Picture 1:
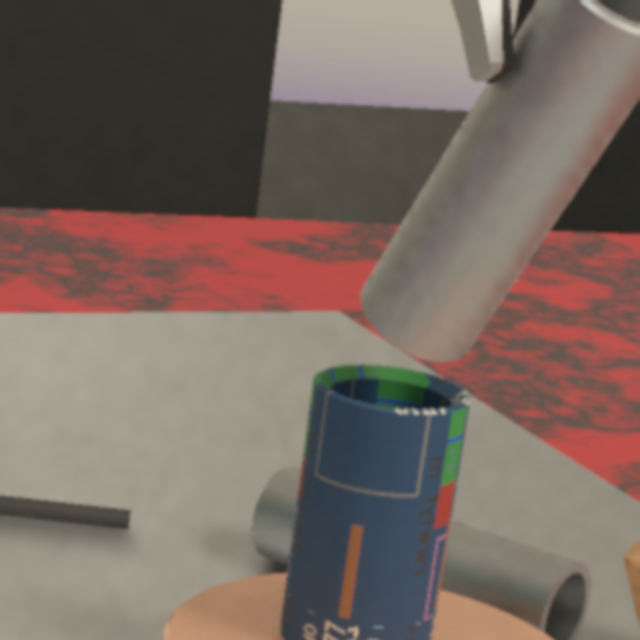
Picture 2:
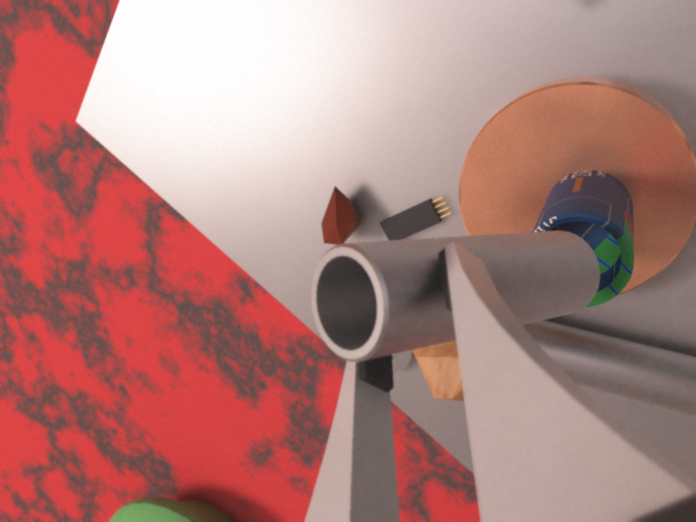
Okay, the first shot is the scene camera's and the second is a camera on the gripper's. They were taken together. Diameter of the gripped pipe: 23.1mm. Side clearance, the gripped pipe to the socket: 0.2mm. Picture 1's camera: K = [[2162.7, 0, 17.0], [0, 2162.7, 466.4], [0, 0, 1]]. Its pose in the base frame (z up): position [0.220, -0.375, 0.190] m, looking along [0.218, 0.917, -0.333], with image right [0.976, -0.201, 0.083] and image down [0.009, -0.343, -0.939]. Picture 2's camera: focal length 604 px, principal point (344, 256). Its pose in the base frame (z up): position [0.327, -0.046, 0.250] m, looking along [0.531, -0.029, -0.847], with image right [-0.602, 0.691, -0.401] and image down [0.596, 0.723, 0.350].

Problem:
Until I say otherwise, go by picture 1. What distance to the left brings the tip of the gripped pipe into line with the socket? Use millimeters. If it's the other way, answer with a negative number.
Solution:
+3

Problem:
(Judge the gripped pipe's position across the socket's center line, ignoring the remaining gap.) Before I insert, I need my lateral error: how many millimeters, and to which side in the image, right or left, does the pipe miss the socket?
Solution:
3 mm, right

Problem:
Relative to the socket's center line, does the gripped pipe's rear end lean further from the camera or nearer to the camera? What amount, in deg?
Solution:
Nearer, 23 degrees

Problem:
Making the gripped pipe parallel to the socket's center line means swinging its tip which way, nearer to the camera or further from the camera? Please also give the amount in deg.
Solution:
Nearer, 23 degrees

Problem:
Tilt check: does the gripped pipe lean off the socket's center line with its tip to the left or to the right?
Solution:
Left

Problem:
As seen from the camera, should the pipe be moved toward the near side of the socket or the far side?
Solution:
far

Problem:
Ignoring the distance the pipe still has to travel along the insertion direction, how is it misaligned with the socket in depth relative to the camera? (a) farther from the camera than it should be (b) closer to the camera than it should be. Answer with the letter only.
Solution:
b
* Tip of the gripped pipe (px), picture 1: (416, 317)
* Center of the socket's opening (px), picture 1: (391, 387)
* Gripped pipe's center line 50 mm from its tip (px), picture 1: (546, 114)
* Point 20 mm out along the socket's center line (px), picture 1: (406, 286)
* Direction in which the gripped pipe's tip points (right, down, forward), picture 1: [-0.32, 0.65, 0.69]
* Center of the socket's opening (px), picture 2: (577, 261)
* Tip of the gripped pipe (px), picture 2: (559, 272)
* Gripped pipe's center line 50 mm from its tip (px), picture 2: (437, 289)
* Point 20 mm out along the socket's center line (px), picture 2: (571, 288)
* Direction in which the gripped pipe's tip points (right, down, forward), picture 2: [0.77, -0.06, 0.64]
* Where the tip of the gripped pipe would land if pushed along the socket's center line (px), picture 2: (564, 253)
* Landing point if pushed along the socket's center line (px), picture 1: (405, 393)
